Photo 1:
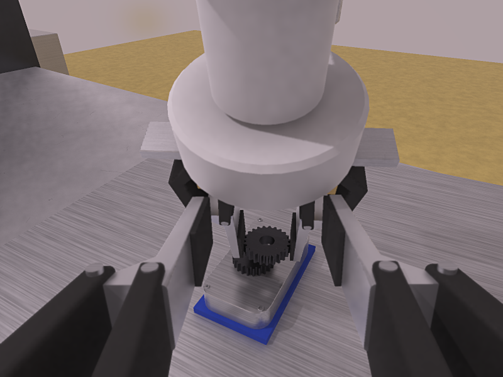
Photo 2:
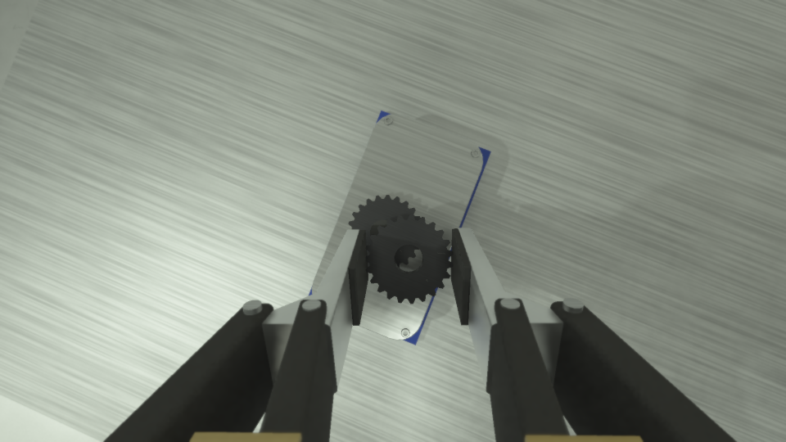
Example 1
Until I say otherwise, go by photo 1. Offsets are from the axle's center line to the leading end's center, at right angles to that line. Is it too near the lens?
Yes
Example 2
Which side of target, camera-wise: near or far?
Near.
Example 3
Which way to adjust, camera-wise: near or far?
Far.
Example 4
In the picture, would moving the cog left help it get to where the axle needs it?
Yes
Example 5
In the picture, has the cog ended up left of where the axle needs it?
No
